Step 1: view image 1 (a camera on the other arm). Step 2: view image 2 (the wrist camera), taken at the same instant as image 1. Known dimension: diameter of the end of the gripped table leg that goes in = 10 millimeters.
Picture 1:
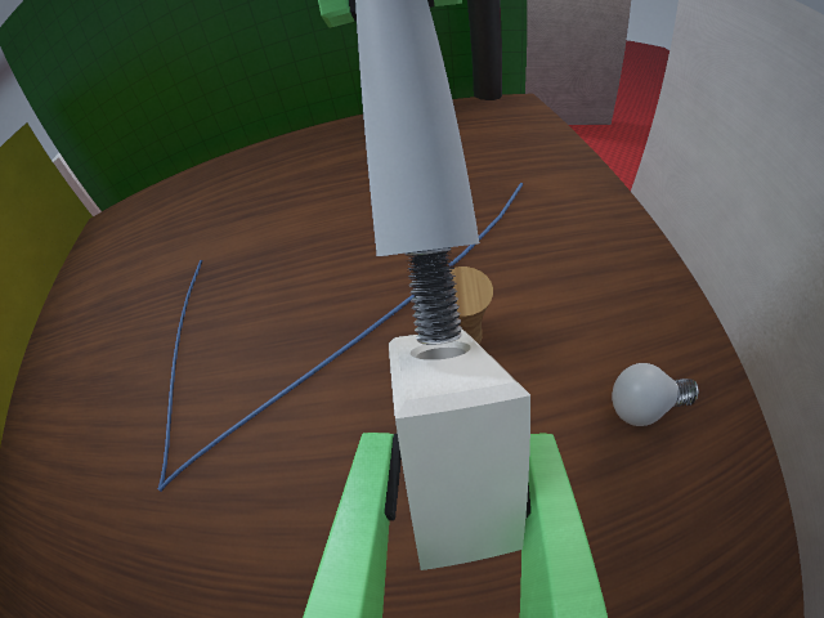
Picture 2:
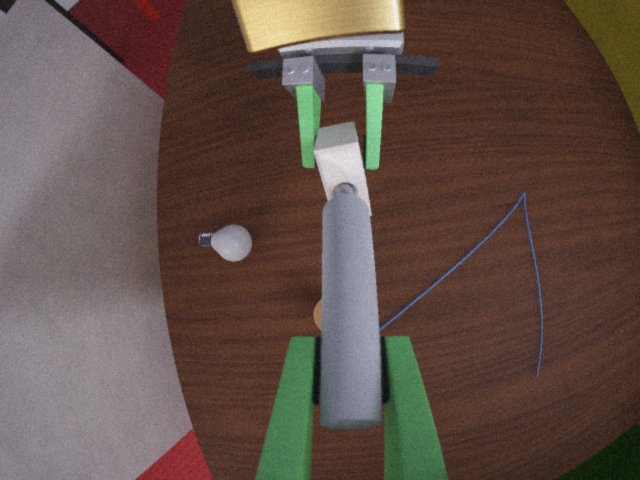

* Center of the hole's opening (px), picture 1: (440, 349)
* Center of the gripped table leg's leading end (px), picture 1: (439, 338)
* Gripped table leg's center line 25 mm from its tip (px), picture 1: (424, 218)
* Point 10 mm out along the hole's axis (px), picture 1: (435, 305)
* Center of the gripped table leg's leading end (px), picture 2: (344, 192)
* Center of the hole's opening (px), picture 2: (345, 193)
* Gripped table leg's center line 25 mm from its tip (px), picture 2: (346, 222)
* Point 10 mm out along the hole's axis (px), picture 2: (345, 203)
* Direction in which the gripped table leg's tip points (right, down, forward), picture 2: [0.05, -0.65, 0.76]
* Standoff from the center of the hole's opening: 3.2 mm
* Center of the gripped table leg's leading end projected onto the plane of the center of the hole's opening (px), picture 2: (344, 189)
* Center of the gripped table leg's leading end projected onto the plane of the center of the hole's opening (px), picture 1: (440, 353)
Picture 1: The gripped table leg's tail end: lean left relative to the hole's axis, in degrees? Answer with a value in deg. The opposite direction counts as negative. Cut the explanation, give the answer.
1
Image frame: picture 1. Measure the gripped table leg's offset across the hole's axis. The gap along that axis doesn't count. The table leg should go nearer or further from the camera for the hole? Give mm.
Further, 2.4 mm.
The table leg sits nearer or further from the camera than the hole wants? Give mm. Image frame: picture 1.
Nearer, 2.4 mm.
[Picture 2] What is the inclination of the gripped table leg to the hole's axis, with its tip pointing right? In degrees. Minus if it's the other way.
-1
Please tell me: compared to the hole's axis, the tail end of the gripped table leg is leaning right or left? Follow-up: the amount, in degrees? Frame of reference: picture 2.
1° right
